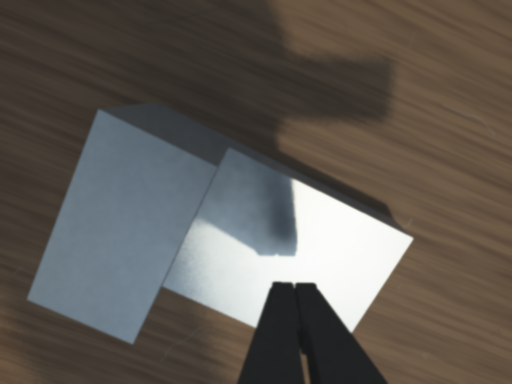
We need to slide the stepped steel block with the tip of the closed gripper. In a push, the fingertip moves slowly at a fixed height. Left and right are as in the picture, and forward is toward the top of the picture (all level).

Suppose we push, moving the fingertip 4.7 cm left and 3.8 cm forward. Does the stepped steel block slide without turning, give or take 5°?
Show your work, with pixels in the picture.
The push goes from [293, 292] to [110, 154].
In the picture, it goes mostly left.
The center of mass is at [214, 229]. Projected to the push's height, it's at [206, 254].
The push's line passes above the center of mass.
Pushing left, above the center of mass, turns it counterclockwise.
Answer: No

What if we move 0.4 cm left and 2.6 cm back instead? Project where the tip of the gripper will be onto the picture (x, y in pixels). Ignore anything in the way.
[277, 370]

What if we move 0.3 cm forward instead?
[293, 282]

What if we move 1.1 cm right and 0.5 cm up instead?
[336, 302]
